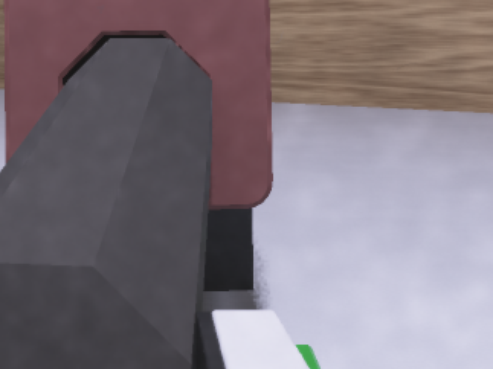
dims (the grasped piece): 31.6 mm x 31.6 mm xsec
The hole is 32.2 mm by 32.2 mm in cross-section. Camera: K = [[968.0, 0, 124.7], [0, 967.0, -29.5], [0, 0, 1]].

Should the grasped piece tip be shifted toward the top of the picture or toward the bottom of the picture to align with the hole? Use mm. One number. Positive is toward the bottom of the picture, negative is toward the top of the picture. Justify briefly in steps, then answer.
Tip at x=140, y=108, hole at x=134, y=106
Gap along the axis ≈ 4.2 mm
Pushed straight in, it lands at x=140, y=106
Its miss has a component of 0.0 px toward the bottom of the picture
Scale that way ≈ 4.45 px/mm
Offset = 0.0 / 4.45 = 0.0 mm
Answer: 0.0
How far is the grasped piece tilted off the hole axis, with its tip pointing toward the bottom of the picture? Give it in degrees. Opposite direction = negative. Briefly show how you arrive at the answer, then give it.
Tip at x=140, y=108
50 mm back along its center line: x=114, y=181
If it were straight, that would be at x=145, y=139
The difference has a component of 43.2 px toward the bottom of the picture
At about 5.92 px/mm, that's 43.2 / 5.92 = 7.3 mm
Its back end leans asin(7.3 / 50) = 8° that way, so its tip points toward the top of the picture
Answer: -8
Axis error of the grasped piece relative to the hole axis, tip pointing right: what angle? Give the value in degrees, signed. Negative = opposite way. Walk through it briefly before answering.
Tip at x=140, y=108
50 mm back along its center line: x=114, y=181
If it were straight, that would be at x=145, y=139
The difference has a component of 31.0 px left
At about 5.89 px/mm, that's 31.0 / 5.89 = 5.3 mm
Its back end leans asin(5.3 / 50) = 6° that way, so its tip points right
Answer: +6
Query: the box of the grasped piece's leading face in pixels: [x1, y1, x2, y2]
[69, 37, 212, 178]
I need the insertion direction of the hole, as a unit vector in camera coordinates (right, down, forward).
[0.00, 0.04, 1.00]
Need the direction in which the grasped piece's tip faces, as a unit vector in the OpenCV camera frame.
[0.11, -0.11, 0.99]
